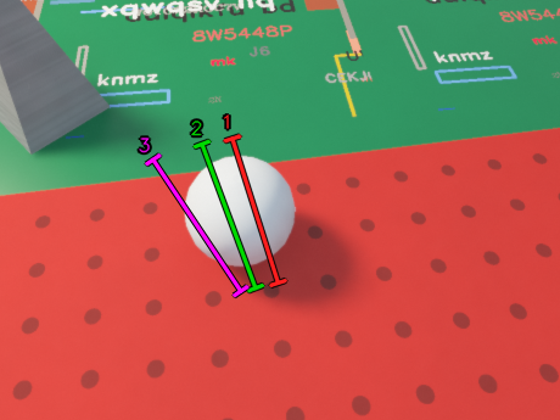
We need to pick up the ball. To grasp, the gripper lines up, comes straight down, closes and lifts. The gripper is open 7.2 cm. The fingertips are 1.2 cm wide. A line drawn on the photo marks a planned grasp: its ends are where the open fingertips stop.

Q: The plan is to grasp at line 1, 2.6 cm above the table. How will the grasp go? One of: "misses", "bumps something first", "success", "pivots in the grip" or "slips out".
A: success
